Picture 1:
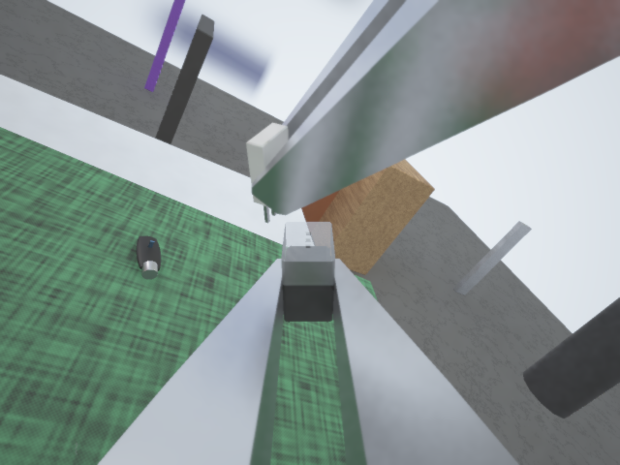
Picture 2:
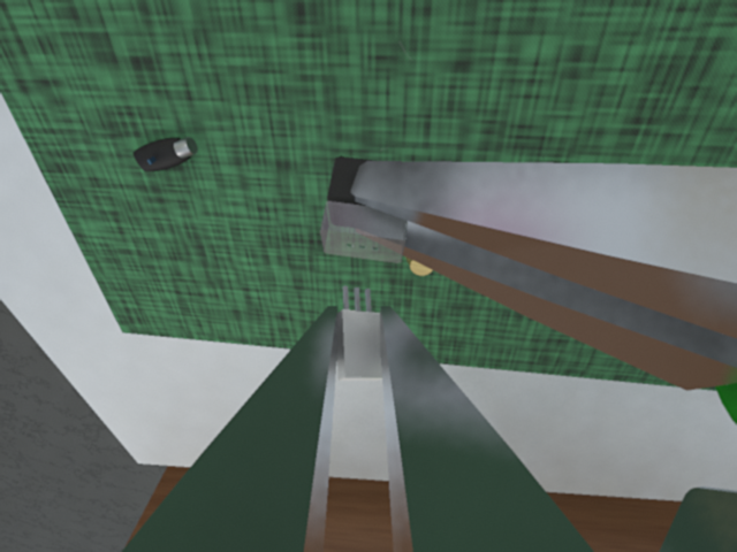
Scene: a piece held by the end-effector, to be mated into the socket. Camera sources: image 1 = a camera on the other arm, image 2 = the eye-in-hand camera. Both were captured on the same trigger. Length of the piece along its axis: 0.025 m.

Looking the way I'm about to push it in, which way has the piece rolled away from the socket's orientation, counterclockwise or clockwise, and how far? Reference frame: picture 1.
Clockwise, 28°.

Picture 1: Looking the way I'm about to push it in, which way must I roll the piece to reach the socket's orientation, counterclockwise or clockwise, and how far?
Counterclockwise, 28°.

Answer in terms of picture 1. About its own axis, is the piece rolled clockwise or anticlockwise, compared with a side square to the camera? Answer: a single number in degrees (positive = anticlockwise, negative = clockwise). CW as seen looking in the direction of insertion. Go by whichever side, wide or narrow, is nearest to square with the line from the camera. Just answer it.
-35

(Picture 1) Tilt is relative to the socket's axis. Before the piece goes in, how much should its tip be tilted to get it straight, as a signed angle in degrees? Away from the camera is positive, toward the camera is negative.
-12°

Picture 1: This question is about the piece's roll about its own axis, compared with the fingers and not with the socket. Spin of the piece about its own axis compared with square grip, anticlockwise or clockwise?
clockwise

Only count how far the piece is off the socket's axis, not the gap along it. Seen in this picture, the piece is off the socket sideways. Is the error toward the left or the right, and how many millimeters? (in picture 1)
Toward the left, 10 mm

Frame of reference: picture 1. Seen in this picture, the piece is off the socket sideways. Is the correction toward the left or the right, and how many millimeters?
Toward the right, 10 mm

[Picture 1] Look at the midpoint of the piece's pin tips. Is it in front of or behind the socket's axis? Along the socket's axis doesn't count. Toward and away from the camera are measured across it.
behind
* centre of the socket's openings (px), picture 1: [308, 239]
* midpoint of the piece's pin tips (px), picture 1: [274, 214]
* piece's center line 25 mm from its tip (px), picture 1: [267, 134]
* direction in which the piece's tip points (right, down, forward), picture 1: [0.00, 0.74, 0.67]
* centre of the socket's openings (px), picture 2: [362, 247]
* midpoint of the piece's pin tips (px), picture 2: [356, 288]
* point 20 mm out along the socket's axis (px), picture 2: [350, 319]
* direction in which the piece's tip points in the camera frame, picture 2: [-0.06, -0.92, 0.38]
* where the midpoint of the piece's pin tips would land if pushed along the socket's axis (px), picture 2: [360, 261]
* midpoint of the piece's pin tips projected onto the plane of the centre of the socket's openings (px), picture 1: [275, 238]
